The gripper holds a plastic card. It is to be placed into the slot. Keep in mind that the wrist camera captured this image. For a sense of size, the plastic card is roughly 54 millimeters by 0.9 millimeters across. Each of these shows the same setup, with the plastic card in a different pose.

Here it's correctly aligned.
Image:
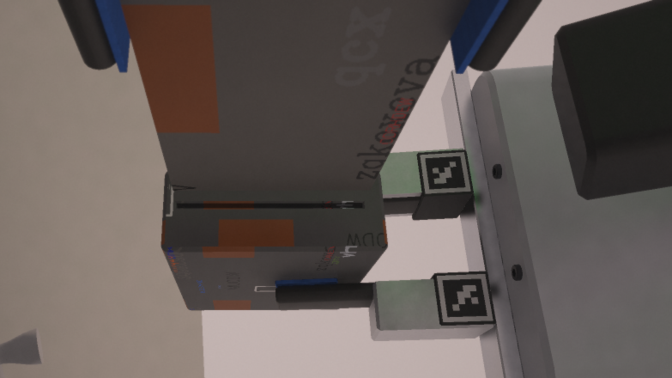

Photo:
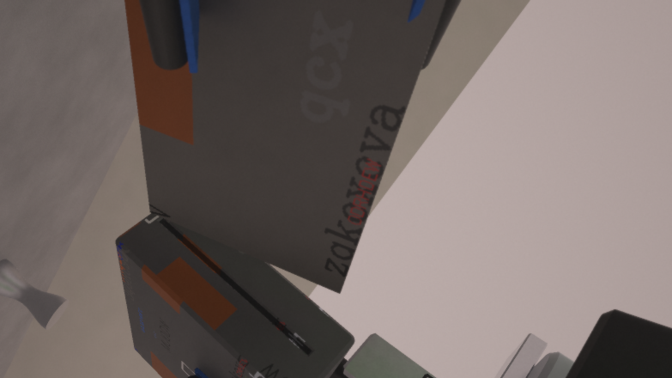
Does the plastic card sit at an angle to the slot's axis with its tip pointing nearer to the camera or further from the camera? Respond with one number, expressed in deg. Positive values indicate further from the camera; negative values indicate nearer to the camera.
-5.2

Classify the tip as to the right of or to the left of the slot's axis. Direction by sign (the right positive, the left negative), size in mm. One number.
1.1

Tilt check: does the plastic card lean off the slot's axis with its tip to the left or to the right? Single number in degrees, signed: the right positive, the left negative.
3.5

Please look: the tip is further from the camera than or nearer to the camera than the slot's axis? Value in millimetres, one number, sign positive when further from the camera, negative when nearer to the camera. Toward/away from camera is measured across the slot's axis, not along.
4.5

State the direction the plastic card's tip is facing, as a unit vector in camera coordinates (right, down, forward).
[-0.07, 0.63, 0.77]

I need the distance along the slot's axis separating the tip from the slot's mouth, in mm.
8.8 mm

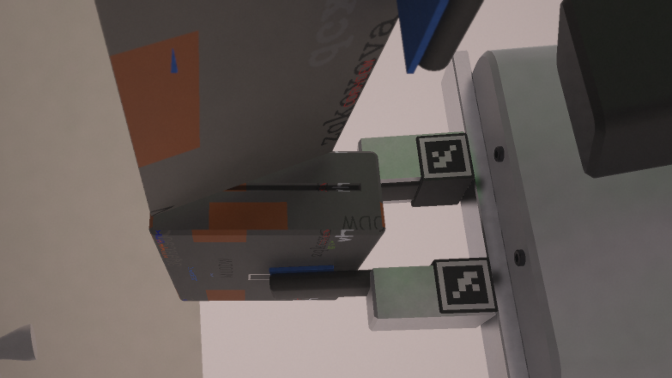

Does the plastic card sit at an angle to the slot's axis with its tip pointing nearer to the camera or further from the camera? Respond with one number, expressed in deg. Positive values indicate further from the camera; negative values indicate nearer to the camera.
1.9

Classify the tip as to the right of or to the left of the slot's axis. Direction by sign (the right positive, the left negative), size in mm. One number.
-5.1

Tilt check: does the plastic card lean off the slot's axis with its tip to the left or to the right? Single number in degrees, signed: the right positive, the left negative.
-4.0

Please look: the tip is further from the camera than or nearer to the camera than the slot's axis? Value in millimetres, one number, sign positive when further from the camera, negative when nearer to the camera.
-0.3

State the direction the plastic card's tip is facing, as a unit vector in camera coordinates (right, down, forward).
[-0.09, 0.32, 0.94]

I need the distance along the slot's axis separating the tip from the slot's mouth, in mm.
3.4 mm

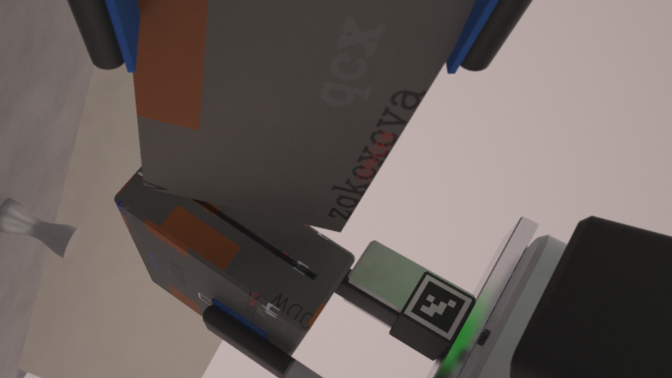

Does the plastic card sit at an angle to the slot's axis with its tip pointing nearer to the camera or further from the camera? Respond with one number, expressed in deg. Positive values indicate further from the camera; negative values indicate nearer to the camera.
-5.2

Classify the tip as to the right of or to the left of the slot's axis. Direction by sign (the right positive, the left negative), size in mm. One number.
3.1

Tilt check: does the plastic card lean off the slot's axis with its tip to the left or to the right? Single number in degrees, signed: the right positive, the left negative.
-5.2

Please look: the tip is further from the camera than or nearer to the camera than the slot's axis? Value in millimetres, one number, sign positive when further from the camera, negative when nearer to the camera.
1.5

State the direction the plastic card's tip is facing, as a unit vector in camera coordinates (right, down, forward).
[-0.13, 0.45, 0.88]

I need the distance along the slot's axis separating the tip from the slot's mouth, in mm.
5.0 mm

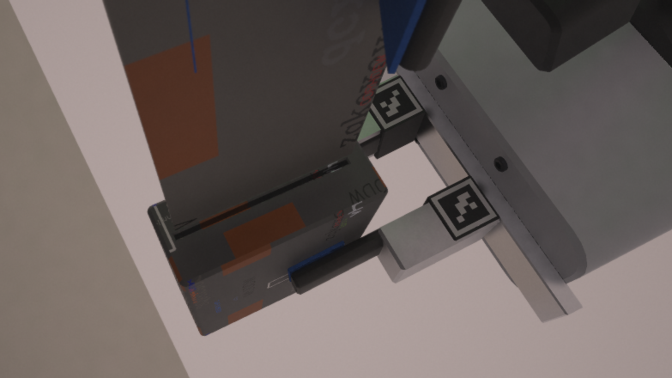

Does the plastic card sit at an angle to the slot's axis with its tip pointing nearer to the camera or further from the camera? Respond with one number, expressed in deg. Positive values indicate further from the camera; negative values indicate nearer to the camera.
-0.1

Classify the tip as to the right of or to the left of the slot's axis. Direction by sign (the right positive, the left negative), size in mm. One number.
0.3

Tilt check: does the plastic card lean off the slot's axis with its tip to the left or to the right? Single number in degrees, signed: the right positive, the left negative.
-0.2

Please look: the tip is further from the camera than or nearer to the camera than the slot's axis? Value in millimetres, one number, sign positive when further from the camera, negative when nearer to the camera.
0.2

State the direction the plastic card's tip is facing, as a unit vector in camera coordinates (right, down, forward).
[-0.02, 0.36, 0.93]

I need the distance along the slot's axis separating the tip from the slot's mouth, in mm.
5.1 mm

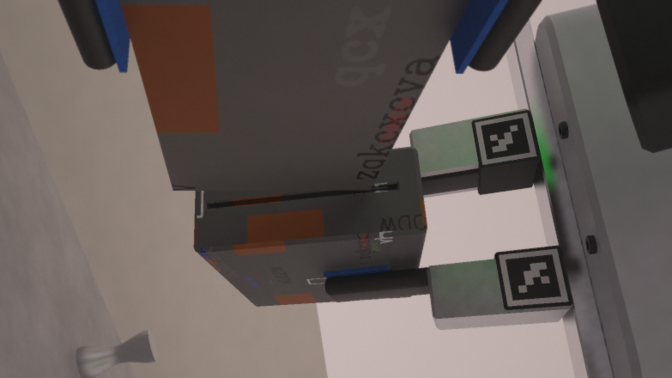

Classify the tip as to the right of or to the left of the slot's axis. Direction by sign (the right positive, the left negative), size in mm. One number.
-6.0

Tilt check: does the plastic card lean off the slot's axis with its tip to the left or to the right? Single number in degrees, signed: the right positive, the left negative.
-13.8

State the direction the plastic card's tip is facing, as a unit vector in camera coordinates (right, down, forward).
[-0.02, 0.36, 0.93]

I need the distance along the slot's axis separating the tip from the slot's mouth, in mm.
7.2 mm

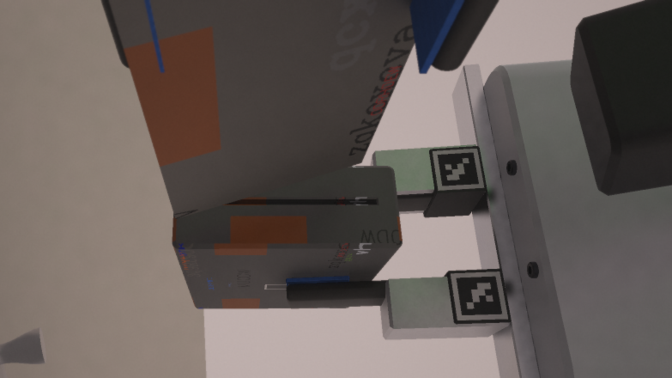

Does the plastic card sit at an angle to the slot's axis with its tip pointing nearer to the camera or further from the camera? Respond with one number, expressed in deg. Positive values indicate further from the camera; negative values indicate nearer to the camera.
0.0

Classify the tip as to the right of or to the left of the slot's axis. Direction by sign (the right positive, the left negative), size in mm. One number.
-3.9

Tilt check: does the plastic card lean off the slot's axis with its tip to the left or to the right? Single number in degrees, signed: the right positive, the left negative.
0.0

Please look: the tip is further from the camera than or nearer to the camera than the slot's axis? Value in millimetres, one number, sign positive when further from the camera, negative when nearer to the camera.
-0.6

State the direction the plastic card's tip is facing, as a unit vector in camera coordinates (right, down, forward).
[-0.02, 0.36, 0.93]

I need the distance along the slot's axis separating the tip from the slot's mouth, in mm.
8.0 mm

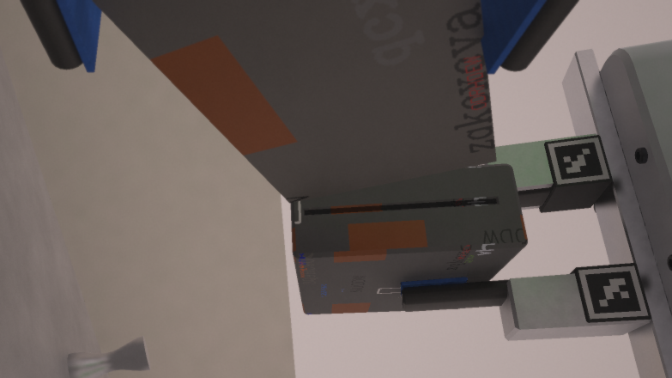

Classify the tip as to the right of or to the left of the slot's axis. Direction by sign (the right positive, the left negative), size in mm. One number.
-5.1

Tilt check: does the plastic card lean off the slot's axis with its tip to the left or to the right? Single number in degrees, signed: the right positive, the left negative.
17.3

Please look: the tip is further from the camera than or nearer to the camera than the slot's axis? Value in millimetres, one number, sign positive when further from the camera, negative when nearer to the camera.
-1.8

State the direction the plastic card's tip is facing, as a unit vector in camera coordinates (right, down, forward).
[0.43, 0.33, 0.84]

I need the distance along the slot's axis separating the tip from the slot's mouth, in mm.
16.3 mm
